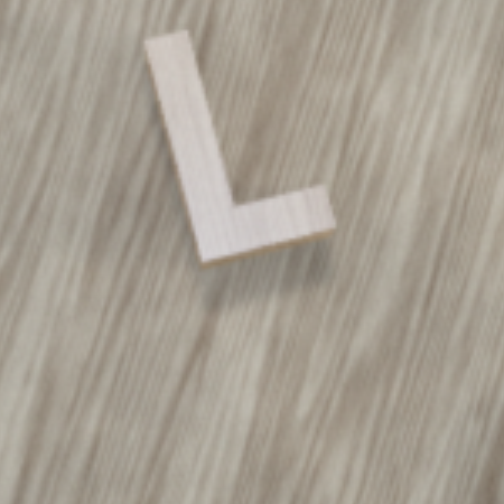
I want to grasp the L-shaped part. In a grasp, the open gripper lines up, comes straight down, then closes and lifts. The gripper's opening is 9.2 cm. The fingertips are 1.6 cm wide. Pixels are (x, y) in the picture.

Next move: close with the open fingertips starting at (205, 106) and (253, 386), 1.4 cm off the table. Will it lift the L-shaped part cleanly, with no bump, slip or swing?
No.
